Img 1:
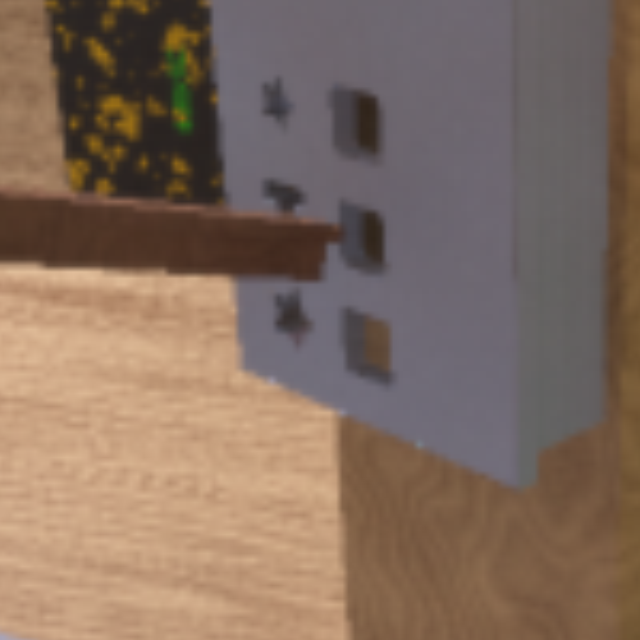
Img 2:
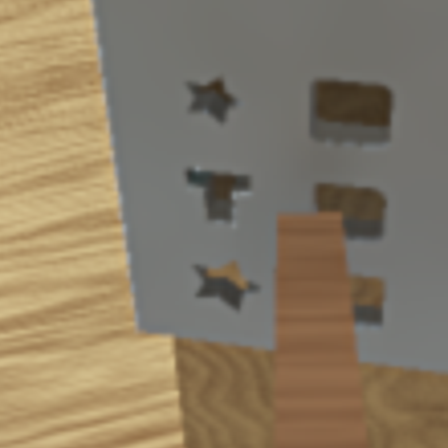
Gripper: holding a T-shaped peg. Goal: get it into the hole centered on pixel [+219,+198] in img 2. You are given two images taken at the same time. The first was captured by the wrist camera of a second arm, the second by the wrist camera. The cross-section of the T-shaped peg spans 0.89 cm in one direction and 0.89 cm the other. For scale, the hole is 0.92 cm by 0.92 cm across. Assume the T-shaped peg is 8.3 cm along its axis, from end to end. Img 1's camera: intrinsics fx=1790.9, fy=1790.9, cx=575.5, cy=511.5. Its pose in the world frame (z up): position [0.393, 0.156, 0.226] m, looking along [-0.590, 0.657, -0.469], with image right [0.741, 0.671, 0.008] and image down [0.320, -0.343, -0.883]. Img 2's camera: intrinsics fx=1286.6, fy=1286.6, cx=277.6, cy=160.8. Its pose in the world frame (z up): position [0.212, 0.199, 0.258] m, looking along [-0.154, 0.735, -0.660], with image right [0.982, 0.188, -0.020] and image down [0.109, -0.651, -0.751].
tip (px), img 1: [317, 250]
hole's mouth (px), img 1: [284, 213]
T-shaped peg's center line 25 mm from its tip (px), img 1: [208, 242]
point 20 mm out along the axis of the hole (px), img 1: [180, 244]
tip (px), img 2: [308, 242]
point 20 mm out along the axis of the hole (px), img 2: [184, 302]
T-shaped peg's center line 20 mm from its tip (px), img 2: [312, 312]
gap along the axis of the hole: 5.0 mm
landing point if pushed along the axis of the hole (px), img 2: [315, 217]
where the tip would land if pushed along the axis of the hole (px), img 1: [342, 242]
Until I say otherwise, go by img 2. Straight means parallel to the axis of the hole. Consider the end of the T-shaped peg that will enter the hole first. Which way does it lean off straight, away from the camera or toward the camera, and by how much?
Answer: Away from the camera, 22°
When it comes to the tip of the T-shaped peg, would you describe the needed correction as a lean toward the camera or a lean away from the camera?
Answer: Toward
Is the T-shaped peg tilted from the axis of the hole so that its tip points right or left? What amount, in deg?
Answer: 6° left
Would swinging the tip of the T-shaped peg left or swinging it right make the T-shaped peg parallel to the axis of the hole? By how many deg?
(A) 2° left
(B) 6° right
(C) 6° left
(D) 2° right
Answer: B
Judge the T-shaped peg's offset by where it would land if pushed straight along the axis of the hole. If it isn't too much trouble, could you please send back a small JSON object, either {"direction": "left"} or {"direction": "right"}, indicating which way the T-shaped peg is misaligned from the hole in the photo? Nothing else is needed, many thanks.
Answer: {"direction": "right"}
